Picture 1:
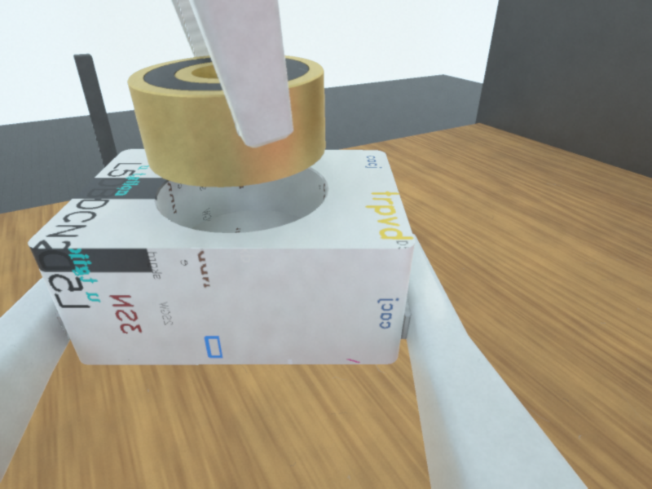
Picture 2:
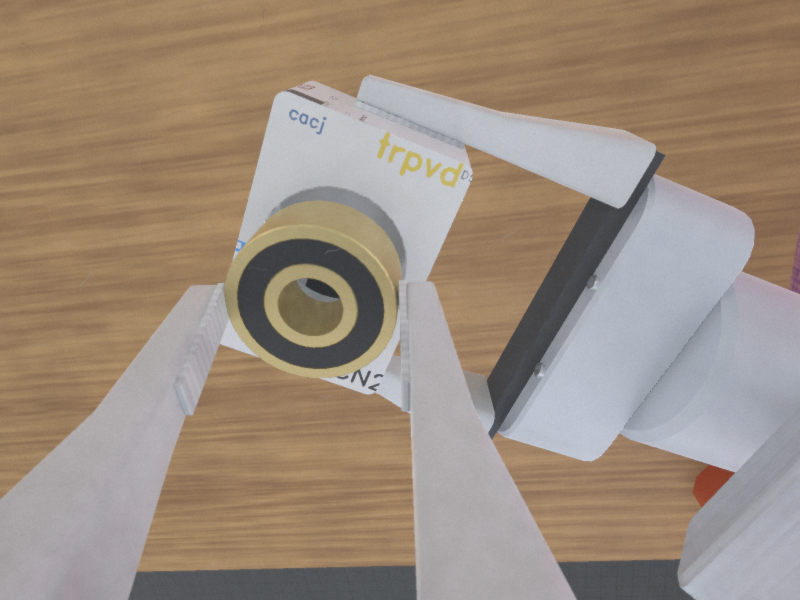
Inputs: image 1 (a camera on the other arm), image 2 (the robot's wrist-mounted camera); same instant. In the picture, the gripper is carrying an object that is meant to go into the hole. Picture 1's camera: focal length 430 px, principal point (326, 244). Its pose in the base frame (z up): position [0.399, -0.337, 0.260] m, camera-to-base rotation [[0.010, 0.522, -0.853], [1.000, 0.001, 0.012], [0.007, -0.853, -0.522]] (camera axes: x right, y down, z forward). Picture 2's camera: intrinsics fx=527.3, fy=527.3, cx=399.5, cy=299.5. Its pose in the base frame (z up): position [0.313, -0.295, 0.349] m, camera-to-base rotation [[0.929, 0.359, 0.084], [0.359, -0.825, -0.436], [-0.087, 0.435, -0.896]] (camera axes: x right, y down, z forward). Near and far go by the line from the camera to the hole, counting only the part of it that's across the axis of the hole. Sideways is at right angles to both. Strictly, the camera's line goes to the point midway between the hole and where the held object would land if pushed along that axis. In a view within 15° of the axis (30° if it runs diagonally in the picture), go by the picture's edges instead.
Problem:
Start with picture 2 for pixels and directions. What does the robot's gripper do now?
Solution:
It's lined up and straight, so slide it straight in.
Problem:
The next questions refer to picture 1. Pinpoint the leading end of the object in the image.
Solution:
(239, 149)
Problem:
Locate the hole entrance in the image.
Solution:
(243, 188)
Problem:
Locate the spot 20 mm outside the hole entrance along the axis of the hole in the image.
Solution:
(235, 104)
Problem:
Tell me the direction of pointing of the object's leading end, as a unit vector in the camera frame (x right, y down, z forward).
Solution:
[0.02, 0.83, 0.55]
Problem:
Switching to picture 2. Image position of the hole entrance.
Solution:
(331, 260)
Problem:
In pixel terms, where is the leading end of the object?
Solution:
(324, 275)
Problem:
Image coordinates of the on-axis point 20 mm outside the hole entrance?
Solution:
(317, 292)
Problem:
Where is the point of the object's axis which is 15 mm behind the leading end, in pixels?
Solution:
(312, 303)
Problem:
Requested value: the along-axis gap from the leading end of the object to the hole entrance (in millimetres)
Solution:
9.8 mm
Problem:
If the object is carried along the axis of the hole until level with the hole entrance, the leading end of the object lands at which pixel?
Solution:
(331, 261)
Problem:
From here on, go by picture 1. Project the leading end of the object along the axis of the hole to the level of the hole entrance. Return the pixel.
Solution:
(243, 188)
